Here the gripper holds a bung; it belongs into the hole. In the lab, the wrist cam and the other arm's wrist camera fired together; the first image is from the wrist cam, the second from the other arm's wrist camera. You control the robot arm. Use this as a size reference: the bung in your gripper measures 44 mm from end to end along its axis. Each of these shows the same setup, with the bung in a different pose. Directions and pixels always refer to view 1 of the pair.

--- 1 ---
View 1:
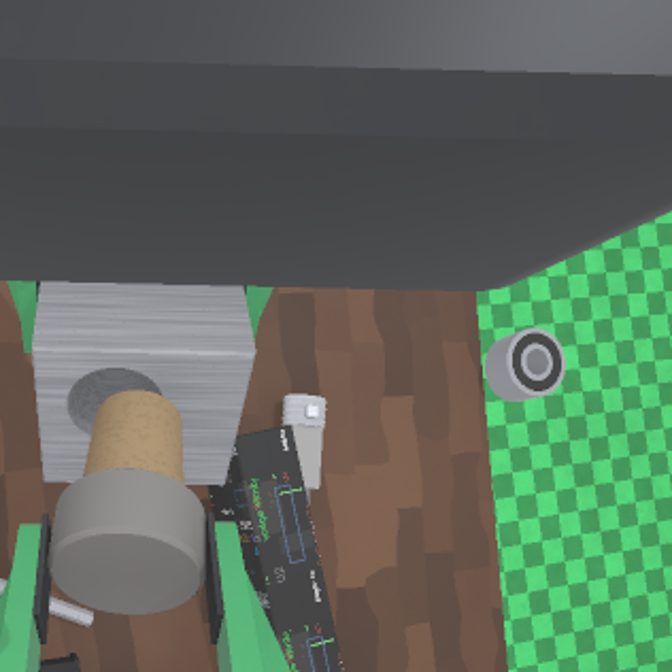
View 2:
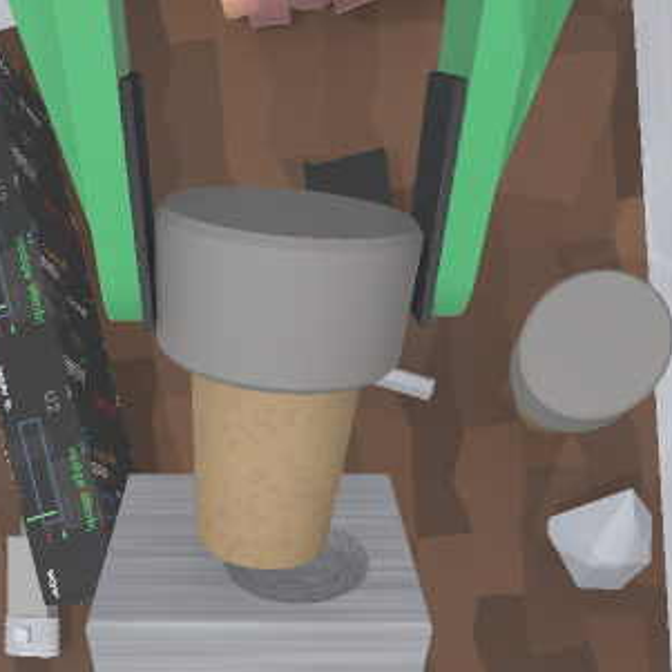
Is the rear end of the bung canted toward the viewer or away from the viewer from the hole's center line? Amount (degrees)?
0°
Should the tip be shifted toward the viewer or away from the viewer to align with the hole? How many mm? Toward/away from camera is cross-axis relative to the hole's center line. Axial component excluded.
toward, 1.5 mm
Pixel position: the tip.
[138, 423]

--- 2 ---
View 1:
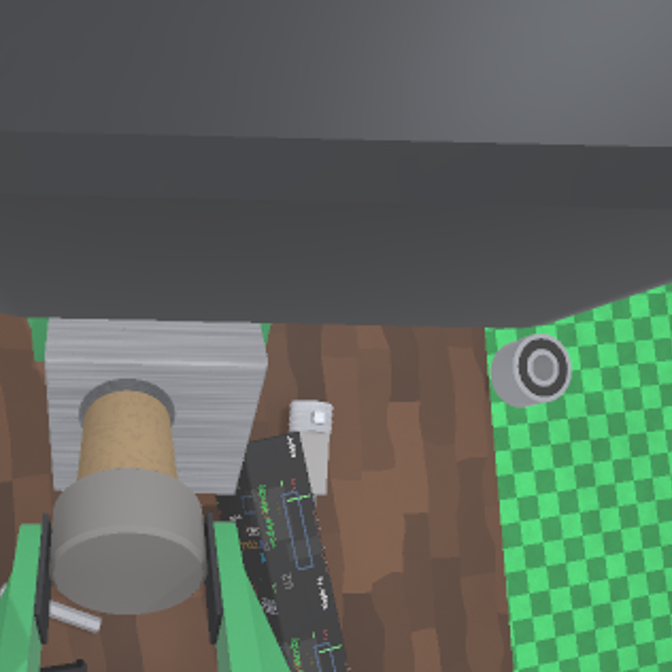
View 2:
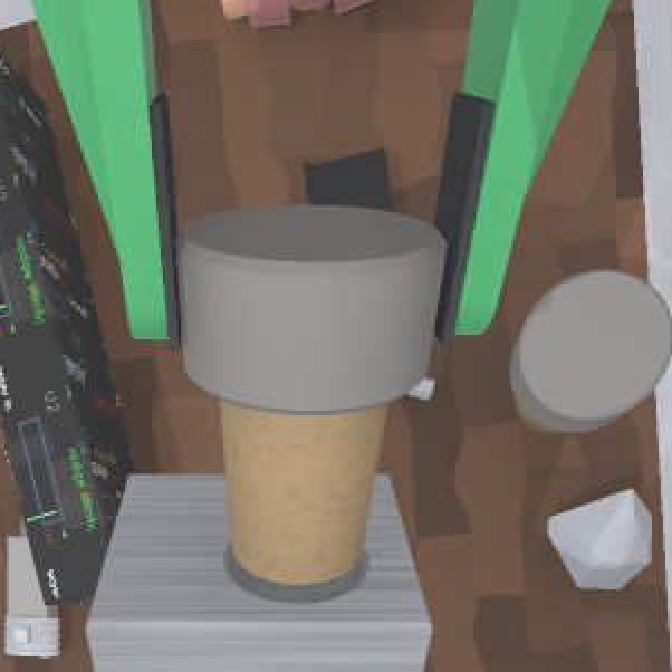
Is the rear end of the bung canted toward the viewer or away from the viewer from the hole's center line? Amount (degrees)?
0°
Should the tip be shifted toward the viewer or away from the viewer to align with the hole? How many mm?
0.0 mm
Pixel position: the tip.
[126, 423]
